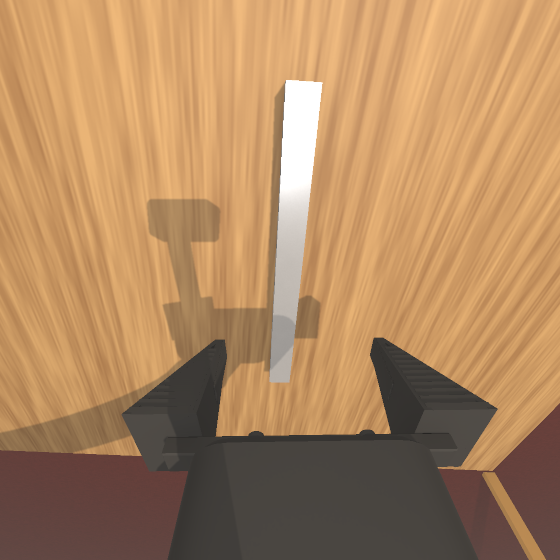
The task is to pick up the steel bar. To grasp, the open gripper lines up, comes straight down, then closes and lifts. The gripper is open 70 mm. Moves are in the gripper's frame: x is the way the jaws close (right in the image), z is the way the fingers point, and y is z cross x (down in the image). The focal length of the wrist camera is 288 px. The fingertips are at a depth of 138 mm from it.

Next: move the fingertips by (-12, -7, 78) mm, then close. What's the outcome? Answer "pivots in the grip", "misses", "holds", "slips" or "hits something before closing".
holds
